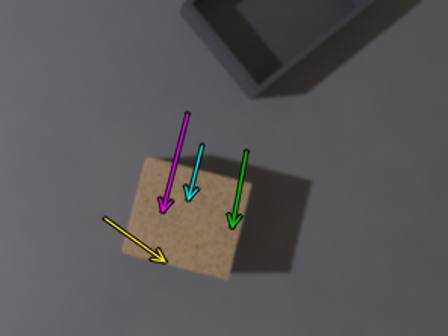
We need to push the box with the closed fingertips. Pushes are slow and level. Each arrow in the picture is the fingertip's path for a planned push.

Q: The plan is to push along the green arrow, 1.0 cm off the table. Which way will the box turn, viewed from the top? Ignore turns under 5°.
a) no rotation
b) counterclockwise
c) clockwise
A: c
